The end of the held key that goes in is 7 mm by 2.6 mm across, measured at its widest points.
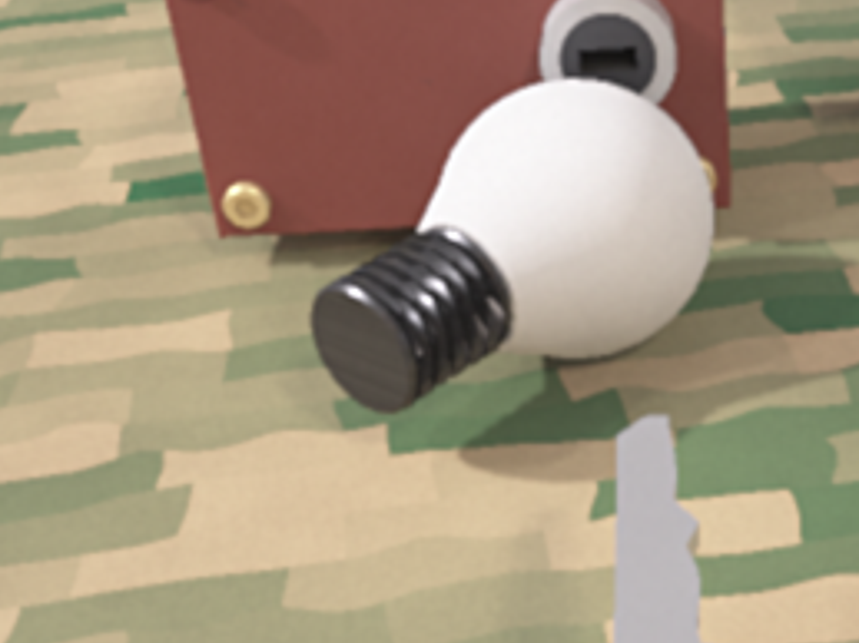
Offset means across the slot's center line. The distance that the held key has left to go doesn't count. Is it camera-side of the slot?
No.

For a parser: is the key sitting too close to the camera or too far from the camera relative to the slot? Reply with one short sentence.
It is too far from the camera.

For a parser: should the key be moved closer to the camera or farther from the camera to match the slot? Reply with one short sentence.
It should be moved closer to the camera.

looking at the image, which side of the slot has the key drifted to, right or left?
right
